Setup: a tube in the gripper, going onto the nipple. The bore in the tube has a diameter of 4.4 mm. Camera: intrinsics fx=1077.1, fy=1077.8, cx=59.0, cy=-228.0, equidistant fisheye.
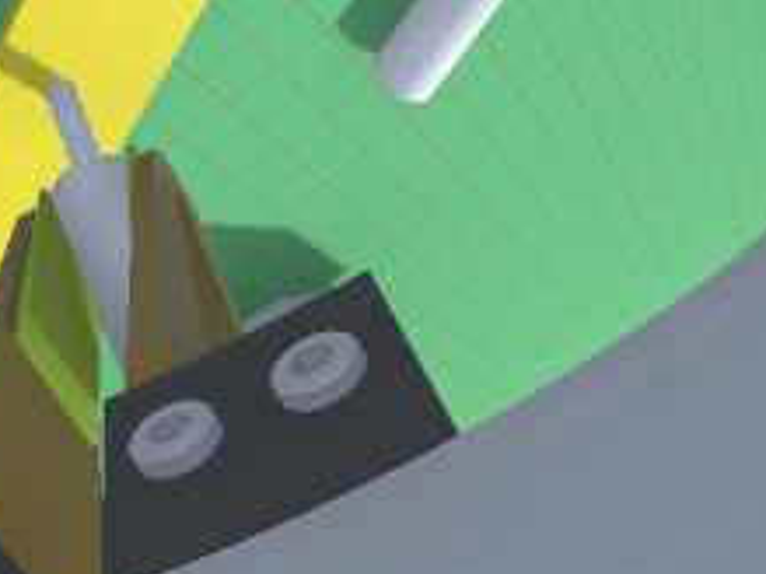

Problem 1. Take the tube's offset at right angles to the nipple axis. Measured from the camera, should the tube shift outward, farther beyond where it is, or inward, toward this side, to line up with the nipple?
Outward

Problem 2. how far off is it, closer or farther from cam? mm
closer, 1.7 mm

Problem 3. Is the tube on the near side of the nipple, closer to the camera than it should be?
Yes
